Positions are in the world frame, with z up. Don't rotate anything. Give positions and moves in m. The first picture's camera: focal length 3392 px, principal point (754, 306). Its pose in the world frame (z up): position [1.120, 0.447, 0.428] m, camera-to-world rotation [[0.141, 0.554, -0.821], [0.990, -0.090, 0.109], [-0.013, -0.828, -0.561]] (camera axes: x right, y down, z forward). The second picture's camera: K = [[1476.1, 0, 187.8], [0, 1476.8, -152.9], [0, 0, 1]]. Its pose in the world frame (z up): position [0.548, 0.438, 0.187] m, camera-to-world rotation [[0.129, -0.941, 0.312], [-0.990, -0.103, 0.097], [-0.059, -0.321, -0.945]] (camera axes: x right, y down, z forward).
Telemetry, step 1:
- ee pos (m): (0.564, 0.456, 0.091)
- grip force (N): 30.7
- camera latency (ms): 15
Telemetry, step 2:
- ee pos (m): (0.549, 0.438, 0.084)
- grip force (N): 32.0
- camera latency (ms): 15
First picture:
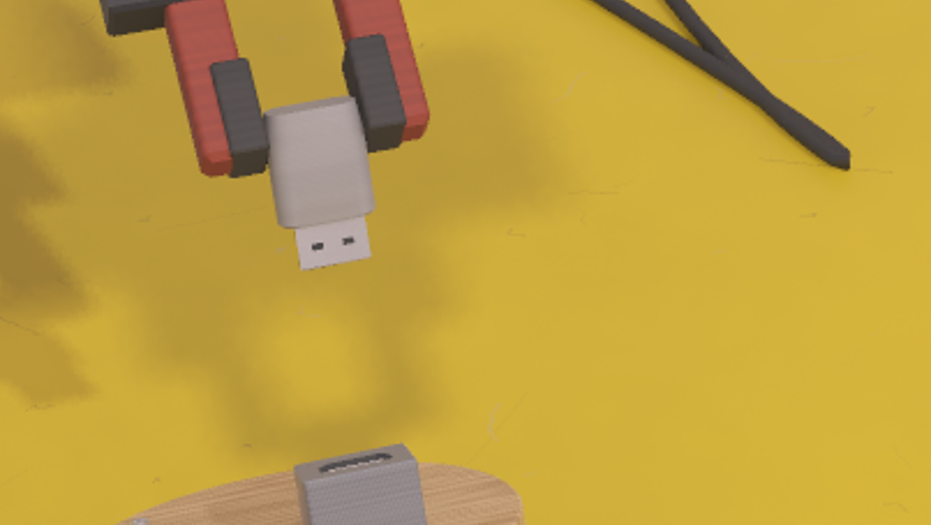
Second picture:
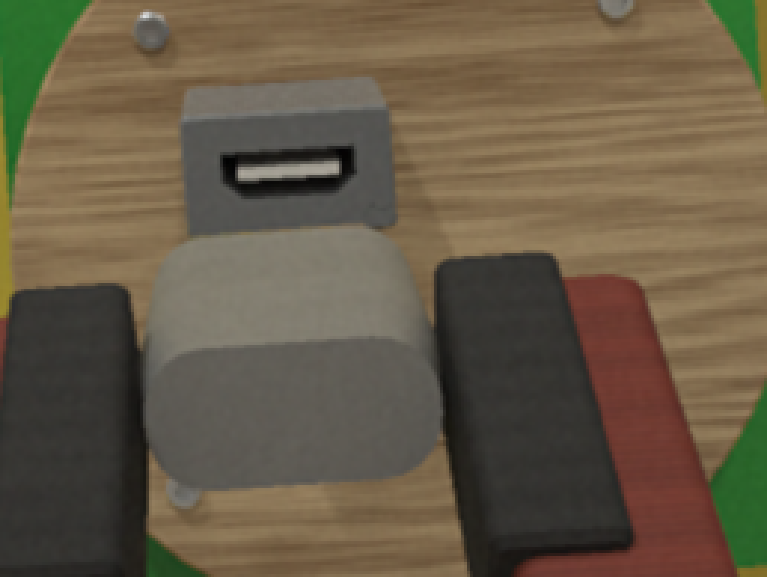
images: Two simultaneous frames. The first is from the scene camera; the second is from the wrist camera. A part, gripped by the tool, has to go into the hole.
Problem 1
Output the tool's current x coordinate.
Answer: 0.549 m
